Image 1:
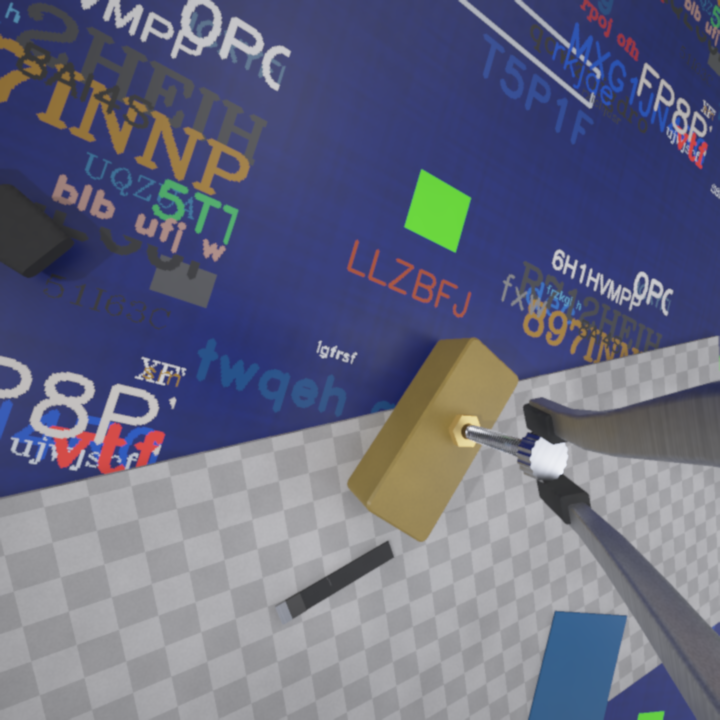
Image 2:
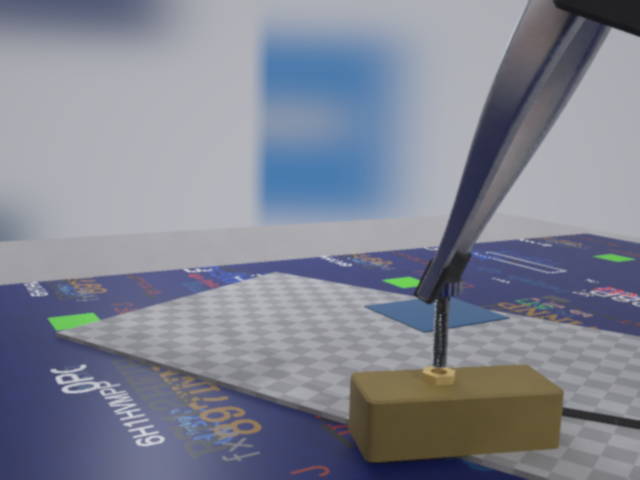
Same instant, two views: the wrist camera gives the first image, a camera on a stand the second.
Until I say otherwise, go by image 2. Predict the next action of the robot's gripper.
It's lined up and straight, so push it straight in.
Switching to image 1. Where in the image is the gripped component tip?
[471, 432]
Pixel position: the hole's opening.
[467, 431]
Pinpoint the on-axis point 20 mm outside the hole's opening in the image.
[506, 443]
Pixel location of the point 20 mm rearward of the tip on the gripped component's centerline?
[511, 445]
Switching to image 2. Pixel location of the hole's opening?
[438, 371]
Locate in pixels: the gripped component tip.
[438, 366]
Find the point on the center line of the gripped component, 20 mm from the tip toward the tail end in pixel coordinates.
[441, 316]
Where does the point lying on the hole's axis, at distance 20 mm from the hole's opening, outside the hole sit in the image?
[441, 321]
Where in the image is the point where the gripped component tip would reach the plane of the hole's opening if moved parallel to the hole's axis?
[438, 371]
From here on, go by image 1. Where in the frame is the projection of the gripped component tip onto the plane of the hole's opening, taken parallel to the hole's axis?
[468, 431]
